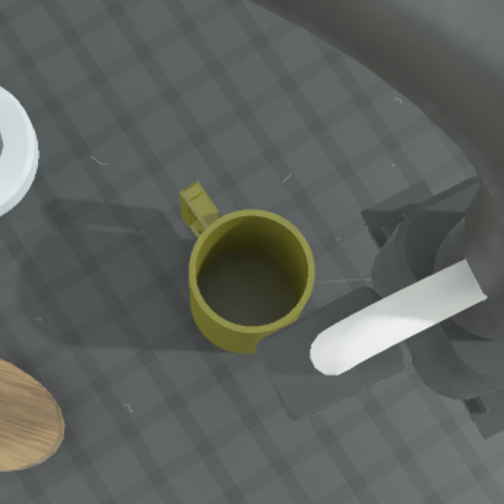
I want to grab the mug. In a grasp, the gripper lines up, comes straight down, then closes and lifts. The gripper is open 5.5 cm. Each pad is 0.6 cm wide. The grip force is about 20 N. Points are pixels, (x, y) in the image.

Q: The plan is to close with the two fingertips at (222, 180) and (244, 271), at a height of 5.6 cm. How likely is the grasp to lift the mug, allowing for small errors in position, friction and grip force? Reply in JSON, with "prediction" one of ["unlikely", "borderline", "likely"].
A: {"prediction": "likely"}
